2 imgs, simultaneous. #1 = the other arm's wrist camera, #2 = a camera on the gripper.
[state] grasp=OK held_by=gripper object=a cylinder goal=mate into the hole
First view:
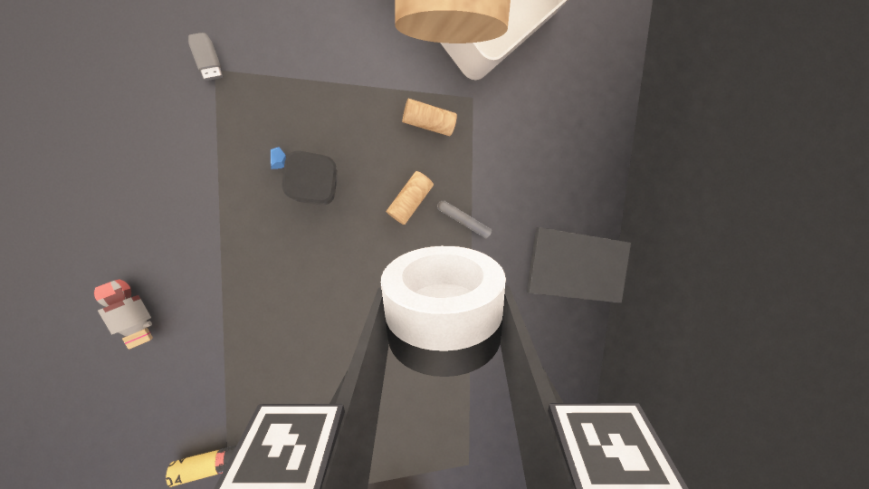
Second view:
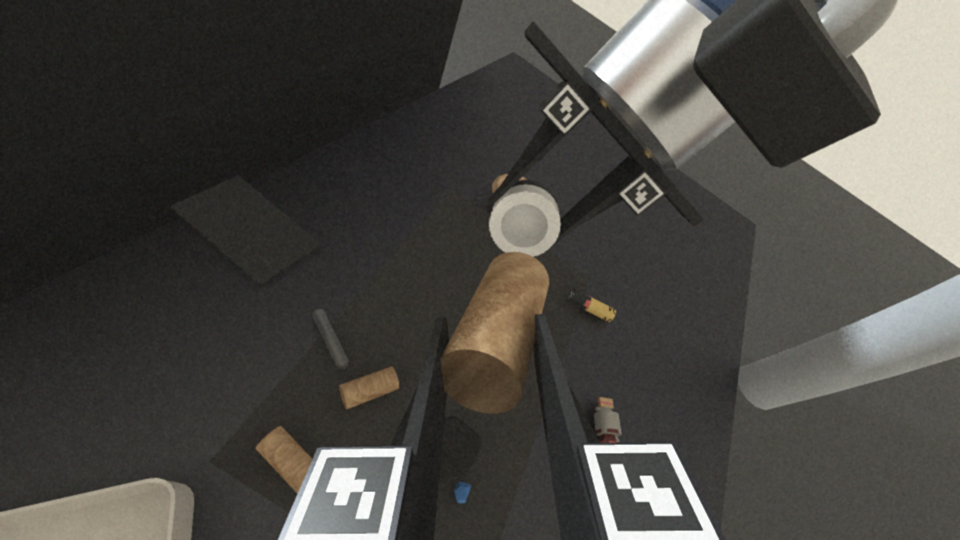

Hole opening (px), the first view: (442, 273)
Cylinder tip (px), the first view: (451, 29)
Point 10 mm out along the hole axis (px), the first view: (441, 245)
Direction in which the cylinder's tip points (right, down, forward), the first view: [-0.04, 0.94, 0.33]
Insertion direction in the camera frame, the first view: [0.04, 0.89, 0.46]
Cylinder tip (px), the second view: (517, 279)
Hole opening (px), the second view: (524, 226)
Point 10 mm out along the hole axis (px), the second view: (523, 233)
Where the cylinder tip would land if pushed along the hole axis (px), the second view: (523, 219)
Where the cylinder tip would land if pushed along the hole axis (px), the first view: (453, 277)
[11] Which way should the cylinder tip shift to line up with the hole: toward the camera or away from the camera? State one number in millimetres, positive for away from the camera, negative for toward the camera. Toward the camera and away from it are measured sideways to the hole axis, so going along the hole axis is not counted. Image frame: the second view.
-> 4.1
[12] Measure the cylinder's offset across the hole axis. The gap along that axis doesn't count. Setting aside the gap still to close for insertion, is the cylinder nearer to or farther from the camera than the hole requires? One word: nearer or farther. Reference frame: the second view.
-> nearer
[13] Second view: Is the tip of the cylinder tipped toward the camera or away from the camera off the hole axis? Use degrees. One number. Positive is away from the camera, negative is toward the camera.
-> -3
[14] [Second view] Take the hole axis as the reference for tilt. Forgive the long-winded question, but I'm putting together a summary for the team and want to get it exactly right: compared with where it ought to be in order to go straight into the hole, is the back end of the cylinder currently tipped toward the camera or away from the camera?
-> Away
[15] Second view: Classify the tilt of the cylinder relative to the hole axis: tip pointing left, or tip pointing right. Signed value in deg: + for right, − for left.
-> 9
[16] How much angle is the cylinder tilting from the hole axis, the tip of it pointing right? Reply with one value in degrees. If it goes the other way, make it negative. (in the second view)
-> 9
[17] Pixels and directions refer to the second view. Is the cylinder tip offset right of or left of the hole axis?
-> Left
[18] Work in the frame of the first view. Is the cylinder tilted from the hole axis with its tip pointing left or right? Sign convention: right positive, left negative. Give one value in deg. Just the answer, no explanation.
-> -4
